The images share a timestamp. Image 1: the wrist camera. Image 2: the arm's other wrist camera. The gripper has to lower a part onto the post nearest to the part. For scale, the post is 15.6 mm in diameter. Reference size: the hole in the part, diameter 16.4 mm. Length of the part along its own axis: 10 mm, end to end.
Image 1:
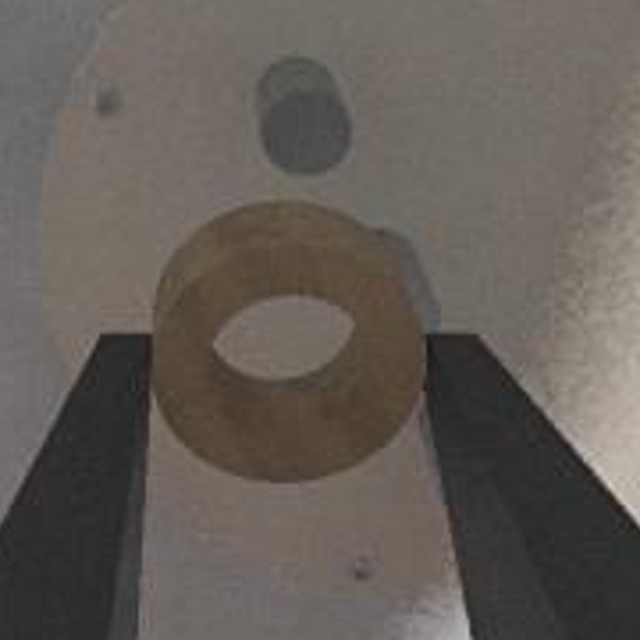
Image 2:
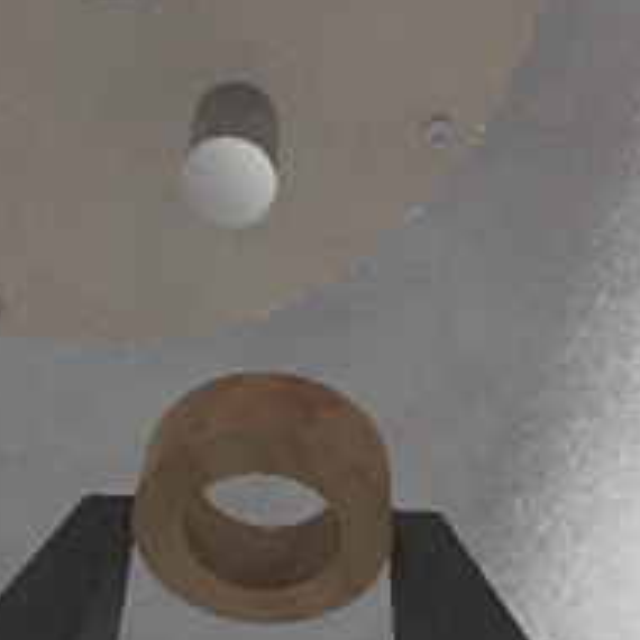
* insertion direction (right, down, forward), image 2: [0.03, -0.66, 0.75]
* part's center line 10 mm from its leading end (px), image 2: [261, 532]

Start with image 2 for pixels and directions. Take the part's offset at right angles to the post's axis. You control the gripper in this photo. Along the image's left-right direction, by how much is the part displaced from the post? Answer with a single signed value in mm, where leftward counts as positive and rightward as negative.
-9.1 mm

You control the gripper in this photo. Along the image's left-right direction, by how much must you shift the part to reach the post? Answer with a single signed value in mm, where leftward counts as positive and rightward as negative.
+9.1 mm
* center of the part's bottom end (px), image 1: [279, 314]
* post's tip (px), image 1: [306, 133]
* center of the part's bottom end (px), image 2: [267, 472]
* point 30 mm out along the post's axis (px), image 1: [325, 199]
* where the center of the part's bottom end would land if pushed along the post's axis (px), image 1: [254, 122]
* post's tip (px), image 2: [228, 183]
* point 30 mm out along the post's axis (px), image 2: [214, 279]

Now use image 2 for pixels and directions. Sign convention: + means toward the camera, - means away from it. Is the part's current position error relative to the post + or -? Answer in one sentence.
The error is -.
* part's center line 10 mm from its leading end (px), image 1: [289, 366]
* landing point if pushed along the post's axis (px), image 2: [282, 197]
